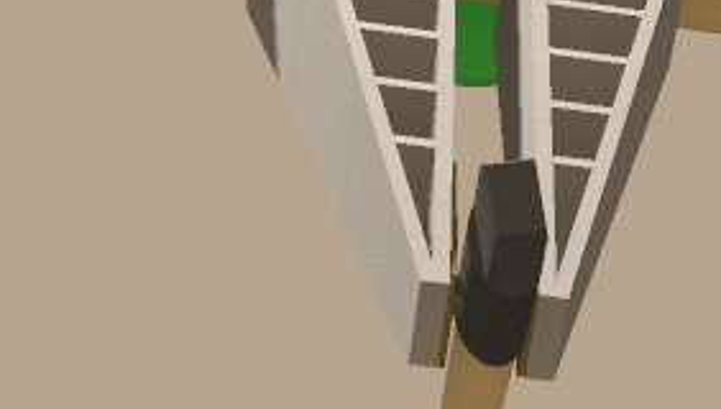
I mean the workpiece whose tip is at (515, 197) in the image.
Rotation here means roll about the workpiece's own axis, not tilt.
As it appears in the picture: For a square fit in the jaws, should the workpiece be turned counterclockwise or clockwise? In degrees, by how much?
clockwise, 14 deg
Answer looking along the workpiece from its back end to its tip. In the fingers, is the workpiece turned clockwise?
yes
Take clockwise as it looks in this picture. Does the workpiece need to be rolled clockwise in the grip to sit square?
yes
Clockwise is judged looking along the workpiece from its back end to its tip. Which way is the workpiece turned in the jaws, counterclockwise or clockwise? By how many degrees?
clockwise, 14 deg
